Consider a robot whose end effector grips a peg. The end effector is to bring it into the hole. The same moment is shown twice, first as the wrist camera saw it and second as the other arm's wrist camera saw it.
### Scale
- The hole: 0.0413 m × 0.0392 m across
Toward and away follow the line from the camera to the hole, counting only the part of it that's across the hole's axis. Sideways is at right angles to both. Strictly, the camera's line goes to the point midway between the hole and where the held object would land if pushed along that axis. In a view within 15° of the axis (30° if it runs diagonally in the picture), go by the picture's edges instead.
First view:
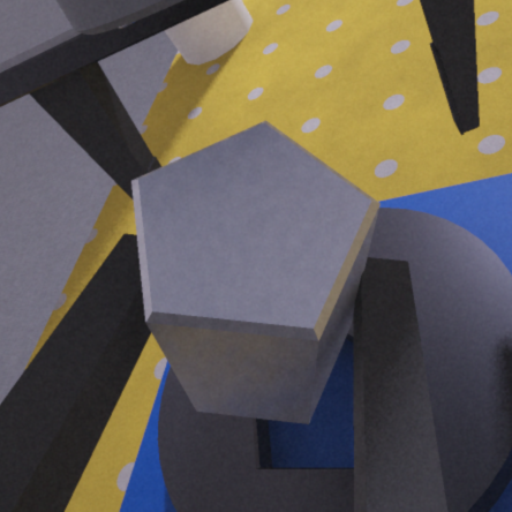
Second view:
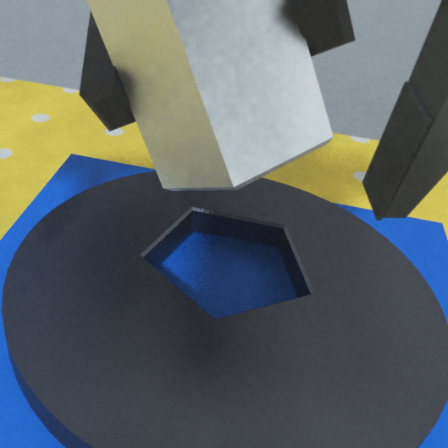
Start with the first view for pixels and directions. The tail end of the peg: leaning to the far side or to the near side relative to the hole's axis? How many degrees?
near side, 29 degrees

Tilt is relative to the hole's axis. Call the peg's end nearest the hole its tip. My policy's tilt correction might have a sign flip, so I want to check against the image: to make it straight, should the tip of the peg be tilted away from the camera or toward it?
The tip should be tilted toward the camera.

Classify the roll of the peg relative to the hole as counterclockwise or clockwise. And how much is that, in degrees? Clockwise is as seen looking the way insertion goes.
counterclockwise, 1 degree

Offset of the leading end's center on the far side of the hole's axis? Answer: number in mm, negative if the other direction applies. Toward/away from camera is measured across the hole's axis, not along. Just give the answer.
-0.8

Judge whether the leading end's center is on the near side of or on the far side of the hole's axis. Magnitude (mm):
near side, 0.8 mm
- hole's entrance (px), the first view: [316, 395]
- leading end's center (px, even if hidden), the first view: [262, 345]
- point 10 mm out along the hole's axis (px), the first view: [298, 376]
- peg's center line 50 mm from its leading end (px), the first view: [249, 235]
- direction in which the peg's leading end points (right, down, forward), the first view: [0.01, 0.48, 0.88]
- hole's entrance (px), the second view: [228, 255]
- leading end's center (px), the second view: [247, 160]
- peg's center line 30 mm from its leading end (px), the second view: [201, 26]
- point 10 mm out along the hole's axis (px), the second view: [235, 224]
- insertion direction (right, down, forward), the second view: [-0.05, 0.79, 0.61]
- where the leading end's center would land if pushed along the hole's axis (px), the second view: [229, 253]
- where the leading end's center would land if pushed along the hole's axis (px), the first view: [315, 399]
